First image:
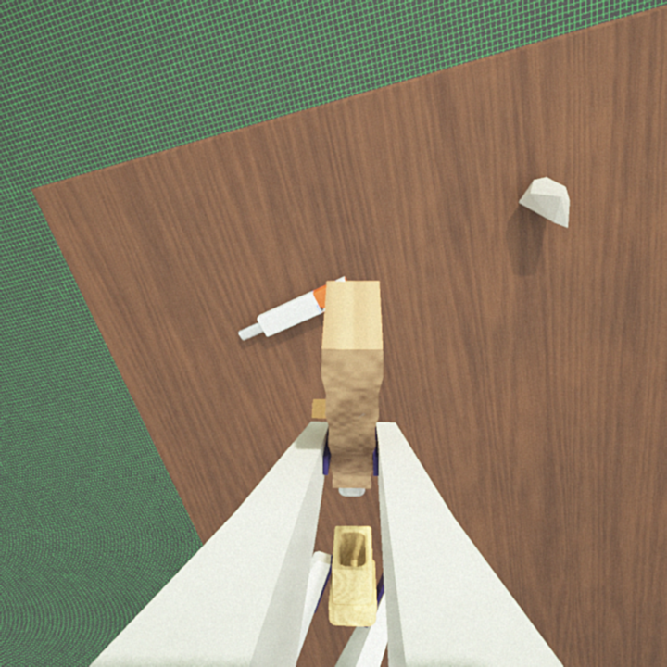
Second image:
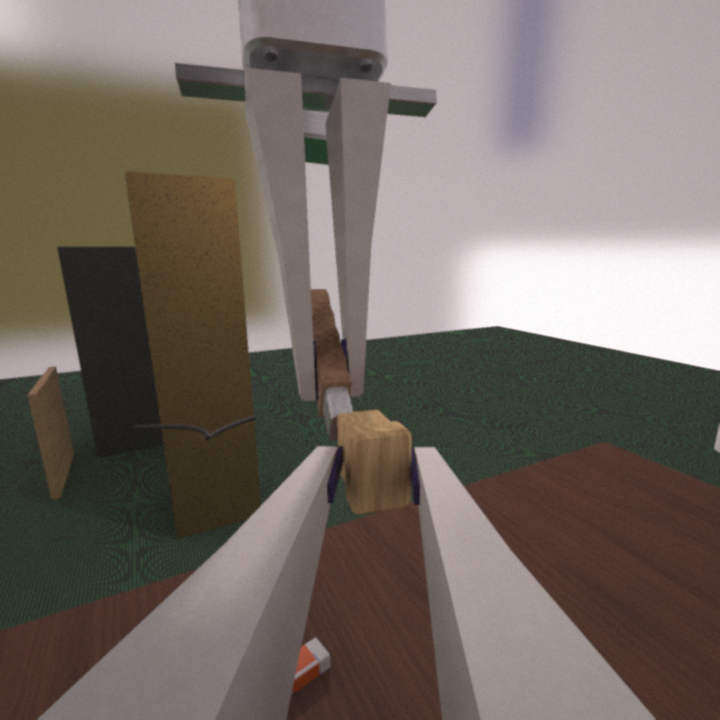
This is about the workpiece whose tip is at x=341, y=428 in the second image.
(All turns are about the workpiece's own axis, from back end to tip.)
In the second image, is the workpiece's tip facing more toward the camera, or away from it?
Toward
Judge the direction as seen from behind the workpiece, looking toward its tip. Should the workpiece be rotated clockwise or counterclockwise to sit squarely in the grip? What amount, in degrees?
Clockwise, 1°
